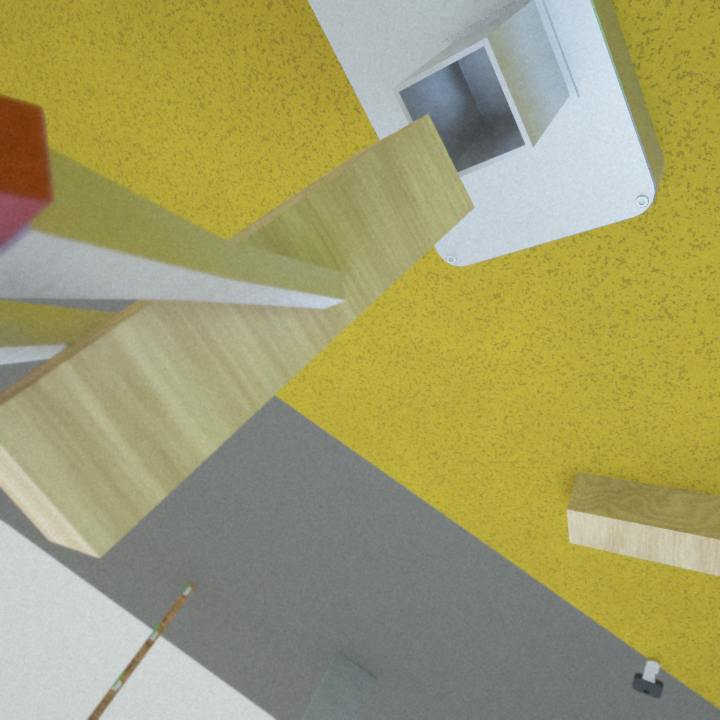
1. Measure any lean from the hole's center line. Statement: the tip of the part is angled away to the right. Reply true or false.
true

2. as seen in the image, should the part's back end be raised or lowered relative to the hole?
it should be raised.

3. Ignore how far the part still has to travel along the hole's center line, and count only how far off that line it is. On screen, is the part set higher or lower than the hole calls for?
lower

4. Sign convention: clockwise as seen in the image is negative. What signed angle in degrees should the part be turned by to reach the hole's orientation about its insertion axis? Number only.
-3

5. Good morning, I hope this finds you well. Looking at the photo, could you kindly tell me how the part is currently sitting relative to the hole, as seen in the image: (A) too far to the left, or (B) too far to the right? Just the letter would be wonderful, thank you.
A

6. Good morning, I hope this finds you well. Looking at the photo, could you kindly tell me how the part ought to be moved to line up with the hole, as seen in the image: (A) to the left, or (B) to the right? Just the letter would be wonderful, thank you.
B

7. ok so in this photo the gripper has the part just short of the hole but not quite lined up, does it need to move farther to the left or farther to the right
farther to the right
